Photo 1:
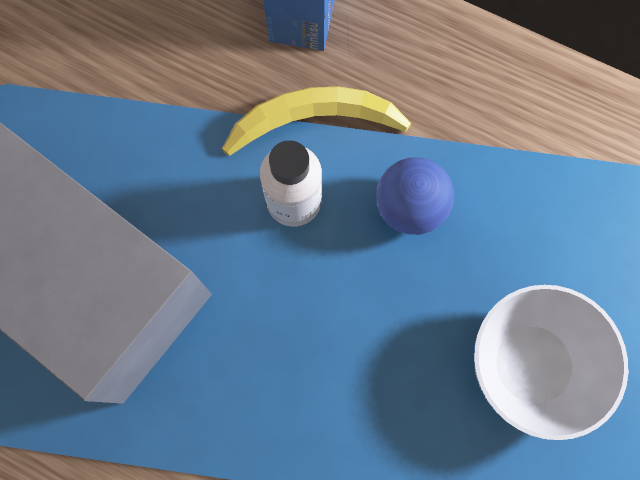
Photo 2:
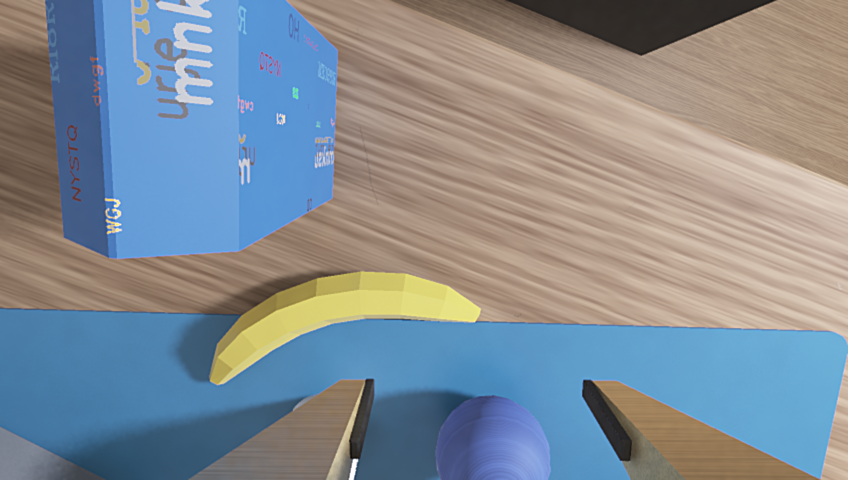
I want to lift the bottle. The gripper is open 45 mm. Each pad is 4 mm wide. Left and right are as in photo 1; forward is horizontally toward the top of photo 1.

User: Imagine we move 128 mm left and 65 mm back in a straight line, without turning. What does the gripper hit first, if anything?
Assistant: Nothing
